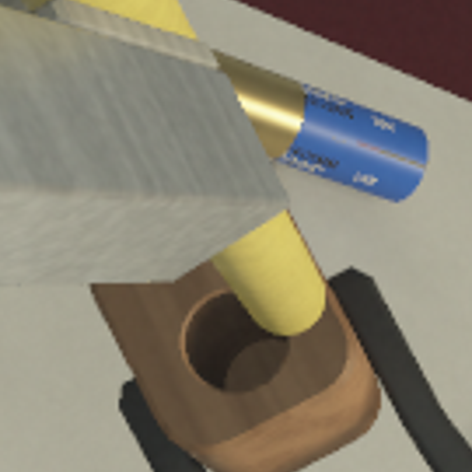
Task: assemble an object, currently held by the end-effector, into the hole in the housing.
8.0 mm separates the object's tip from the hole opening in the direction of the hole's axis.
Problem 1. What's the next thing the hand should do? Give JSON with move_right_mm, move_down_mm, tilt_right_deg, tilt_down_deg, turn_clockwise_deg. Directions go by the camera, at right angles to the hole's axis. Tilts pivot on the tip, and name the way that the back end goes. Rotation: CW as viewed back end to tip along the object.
{"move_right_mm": -5.8, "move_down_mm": 2.5, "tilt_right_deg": 0, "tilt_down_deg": 0, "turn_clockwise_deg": 0}
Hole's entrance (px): (235, 340)
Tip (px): (286, 296)
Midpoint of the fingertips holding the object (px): (121, 30)
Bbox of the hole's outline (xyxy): [184, 290, 286, 389]
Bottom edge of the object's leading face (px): (285, 335)
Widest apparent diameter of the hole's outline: 103 px
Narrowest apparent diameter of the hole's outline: 98 px
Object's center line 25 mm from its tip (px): (244, 228)
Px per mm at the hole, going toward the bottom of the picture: 10.3
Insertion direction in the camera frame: [-0.05, 0.17, 0.98]
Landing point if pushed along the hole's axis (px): (297, 315)
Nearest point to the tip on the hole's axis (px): (221, 322)
